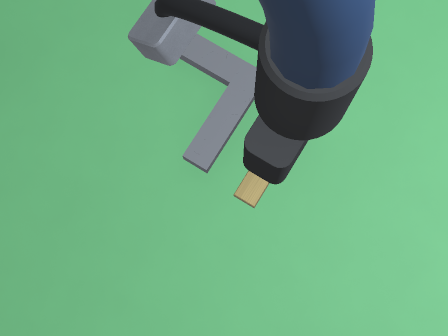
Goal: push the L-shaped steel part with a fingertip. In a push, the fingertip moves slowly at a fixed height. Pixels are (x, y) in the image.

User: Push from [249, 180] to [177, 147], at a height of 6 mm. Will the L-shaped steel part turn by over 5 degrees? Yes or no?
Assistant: Yes
